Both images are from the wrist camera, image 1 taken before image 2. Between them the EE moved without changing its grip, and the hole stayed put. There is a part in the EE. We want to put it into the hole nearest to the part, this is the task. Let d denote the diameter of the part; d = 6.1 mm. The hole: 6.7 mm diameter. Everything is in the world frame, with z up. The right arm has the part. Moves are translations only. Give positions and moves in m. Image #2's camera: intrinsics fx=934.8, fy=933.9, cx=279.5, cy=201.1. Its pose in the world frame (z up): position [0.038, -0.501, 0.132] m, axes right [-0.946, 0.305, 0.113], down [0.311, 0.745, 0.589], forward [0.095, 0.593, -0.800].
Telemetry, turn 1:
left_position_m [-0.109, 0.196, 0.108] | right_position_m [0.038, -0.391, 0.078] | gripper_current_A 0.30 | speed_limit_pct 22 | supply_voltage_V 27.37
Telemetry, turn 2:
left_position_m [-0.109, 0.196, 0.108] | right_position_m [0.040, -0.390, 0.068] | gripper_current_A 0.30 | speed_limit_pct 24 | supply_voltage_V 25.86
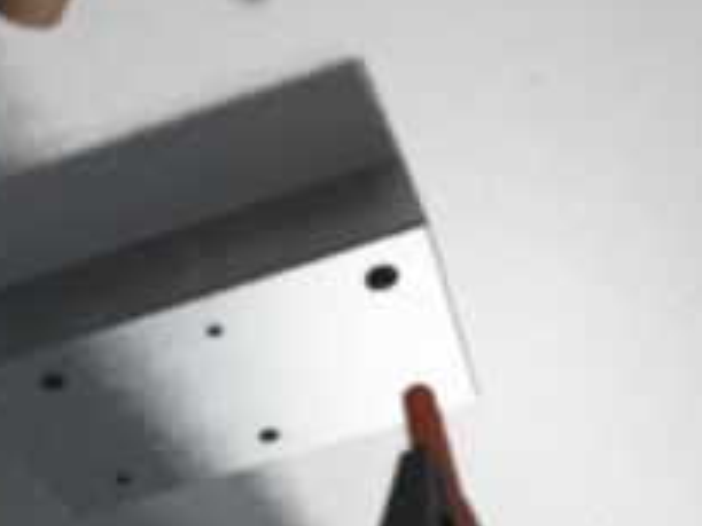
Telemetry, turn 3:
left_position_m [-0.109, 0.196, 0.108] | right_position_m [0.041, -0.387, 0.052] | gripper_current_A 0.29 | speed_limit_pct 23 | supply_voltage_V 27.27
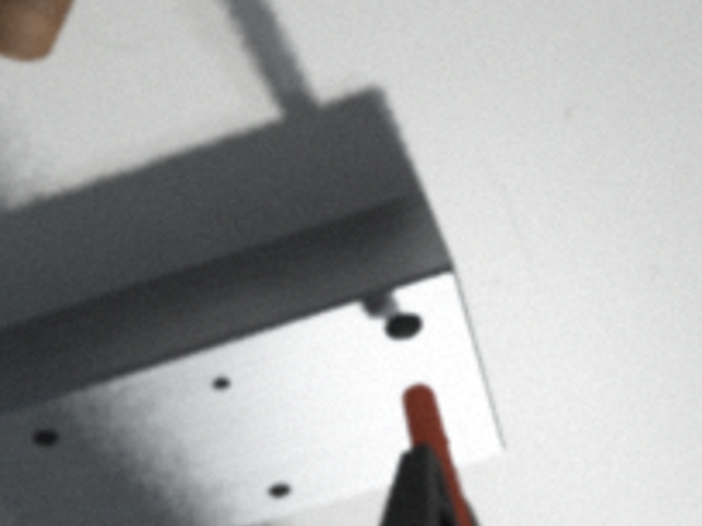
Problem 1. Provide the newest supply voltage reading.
27.27 V
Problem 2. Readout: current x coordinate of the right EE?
0.041
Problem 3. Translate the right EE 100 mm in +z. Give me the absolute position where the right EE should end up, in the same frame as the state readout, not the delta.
[0.041, -0.387, 0.152]
